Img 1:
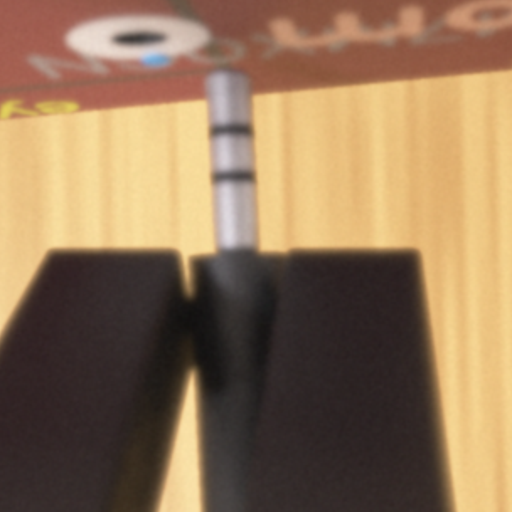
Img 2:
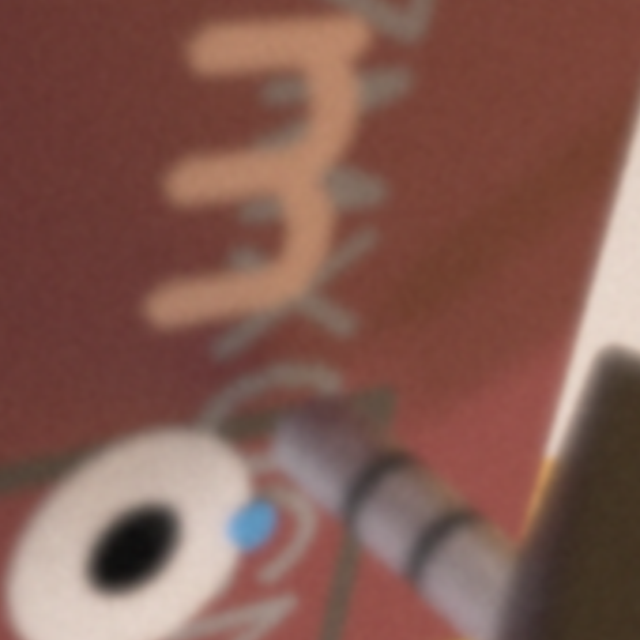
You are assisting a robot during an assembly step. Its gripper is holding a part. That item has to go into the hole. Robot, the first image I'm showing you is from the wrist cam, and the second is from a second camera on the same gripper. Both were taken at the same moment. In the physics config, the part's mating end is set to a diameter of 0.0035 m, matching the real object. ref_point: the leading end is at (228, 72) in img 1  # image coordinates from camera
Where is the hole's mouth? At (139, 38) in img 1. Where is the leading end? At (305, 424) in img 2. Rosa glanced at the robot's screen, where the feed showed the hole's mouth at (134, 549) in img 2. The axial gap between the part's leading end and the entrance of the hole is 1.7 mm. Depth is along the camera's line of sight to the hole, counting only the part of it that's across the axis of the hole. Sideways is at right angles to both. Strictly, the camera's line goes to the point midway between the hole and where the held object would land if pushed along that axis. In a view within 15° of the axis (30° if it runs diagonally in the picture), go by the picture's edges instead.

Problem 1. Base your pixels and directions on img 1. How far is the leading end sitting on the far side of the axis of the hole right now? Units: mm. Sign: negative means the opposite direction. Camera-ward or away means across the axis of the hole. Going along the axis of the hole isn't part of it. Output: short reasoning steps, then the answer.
Img 1: leading end at (228, 72), hole at (139, 38)
Img 2: leading end at (305, 424), hole at (134, 549)
Let g be the gap along the axis, d the offset away from img 1's camera, and s the offset to the right in img 1
s ≈ 6.2 mm
In img 1 it looks 2.7 mm out along the axis: 0.96 g + 0.28 d - 0.01 s = 2.7
In img 2 it looks -7.4 mm across the axis (down is positive): -0.58 d - 0.81 s = -7.4
Solving: g = 1.7 mm, d = 4.1 mm
So: 4.1
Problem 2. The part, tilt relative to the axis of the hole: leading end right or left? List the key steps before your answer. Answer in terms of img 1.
Leading end at (228, 72)
30 mm back along its center line: (248, 463)
If it were straight, that would be at (266, 463)
The difference has a component of 17.7 px left
At about 13.28 px/mm, that's 17.7 / 13.28 = 1.3 mm
Its back end leans asin(1.3 / 30) = 2° that way, so its leading end points right
So: Right
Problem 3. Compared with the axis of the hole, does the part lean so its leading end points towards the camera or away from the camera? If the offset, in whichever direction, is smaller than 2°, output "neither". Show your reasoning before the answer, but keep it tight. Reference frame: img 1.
Leading end at (228, 72)
30 mm back along its center line: (248, 463)
If it were straight, that would be at (266, 463)
The difference has a component of 0.8 px away from the camera
At about 1.26 px/mm, that's 0.8 / 1.26 = 0.6 mm
Its back end leans asin(0.6 / 30) = 1° that way, so its leading end points towards the camera
So: neither
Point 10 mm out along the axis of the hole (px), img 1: (152, 176)
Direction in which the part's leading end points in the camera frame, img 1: [-0.05, -1.00, 0.00]
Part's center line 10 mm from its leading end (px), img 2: (486, 585)
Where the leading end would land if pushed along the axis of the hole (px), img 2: (276, 400)
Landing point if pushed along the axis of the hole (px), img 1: (226, 50)
